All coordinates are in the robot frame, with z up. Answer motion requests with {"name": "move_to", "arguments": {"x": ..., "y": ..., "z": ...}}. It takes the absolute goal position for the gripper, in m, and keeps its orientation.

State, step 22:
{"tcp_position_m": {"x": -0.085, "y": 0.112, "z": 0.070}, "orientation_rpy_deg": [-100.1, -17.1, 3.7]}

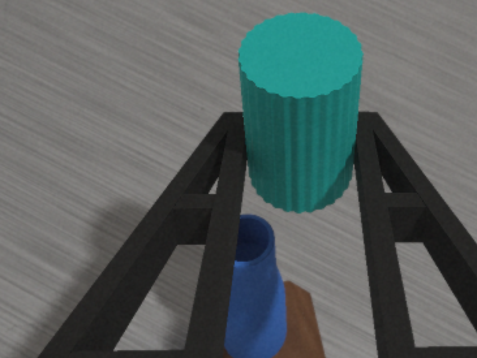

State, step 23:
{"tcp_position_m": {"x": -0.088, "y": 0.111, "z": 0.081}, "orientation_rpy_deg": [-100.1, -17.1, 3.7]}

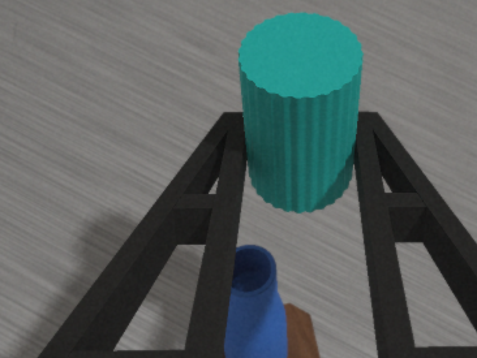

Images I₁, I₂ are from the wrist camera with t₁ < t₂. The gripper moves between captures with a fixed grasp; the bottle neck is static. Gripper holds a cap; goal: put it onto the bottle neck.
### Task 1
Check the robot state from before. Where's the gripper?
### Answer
{"x": -0.088, "y": 0.111, "z": 0.081}
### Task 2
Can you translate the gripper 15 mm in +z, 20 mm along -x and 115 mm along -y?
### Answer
{"name": "move_to", "arguments": {"x": -0.108, "y": -0.004, "z": 0.096}}
